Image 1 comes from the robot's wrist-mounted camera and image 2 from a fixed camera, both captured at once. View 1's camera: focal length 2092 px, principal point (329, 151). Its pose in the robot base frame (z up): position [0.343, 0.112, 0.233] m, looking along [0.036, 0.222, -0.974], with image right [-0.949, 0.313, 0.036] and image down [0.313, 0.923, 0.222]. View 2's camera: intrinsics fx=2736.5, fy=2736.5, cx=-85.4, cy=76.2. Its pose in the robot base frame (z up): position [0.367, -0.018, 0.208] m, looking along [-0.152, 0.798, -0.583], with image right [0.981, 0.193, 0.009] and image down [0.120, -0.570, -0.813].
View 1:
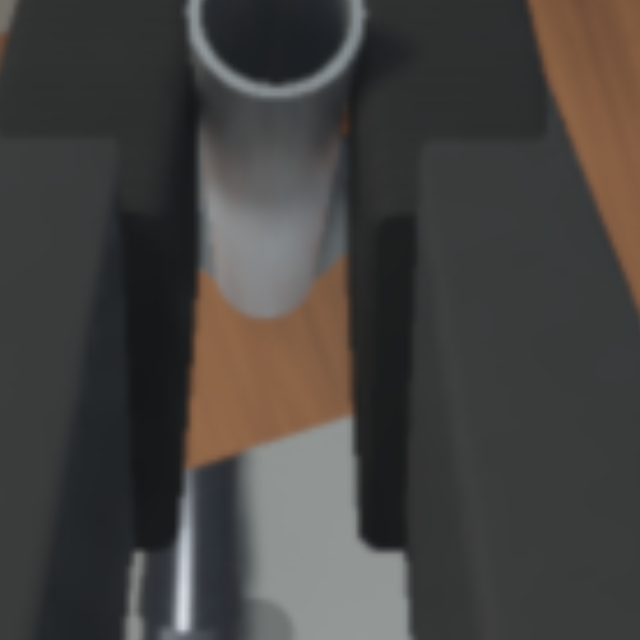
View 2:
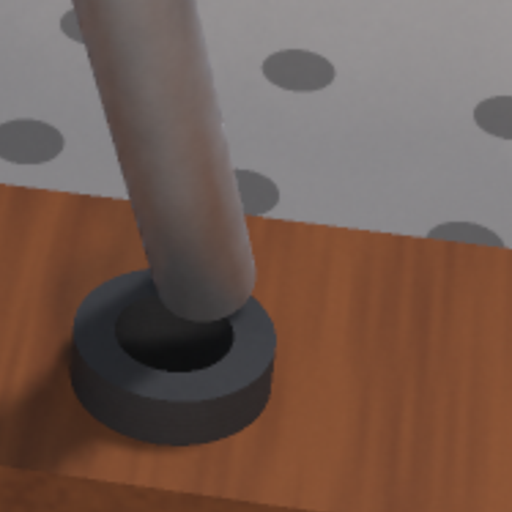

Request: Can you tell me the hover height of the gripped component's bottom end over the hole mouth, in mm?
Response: 2.0 mm

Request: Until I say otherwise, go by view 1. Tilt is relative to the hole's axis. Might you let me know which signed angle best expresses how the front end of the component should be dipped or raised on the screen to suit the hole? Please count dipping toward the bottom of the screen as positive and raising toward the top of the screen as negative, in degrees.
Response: -25°

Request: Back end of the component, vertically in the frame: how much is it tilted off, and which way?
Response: 25°, up

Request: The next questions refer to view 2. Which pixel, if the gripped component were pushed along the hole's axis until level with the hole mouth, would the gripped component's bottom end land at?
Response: (203, 294)

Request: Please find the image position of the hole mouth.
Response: (174, 332)

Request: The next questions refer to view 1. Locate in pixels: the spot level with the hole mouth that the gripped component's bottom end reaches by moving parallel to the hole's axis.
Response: (264, 262)

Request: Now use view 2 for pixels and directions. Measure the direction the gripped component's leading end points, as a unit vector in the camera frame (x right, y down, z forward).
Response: [0.21, 0.52, 0.83]

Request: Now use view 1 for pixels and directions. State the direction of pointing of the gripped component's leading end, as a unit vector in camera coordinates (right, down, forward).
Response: [-0.04, 0.22, 0.98]

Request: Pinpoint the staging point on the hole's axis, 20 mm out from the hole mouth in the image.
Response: (266, 262)

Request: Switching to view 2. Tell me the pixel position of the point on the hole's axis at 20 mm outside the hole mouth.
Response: (190, 137)

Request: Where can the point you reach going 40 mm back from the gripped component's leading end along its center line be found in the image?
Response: (138, 16)

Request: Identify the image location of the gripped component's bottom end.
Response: (205, 276)

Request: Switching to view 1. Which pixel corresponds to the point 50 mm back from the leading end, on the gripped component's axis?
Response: (270, 137)

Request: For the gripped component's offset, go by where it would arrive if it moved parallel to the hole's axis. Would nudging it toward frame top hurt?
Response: No

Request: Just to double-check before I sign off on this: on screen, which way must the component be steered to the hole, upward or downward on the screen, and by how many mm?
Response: Upward, 5.6 mm

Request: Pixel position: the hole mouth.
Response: (264, 198)

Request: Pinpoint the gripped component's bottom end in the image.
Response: (265, 268)

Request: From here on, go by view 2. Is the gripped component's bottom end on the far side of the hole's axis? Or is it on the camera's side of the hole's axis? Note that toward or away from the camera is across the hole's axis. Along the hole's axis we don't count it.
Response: far side

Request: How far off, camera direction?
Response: 5.2 mm too far from the camera.
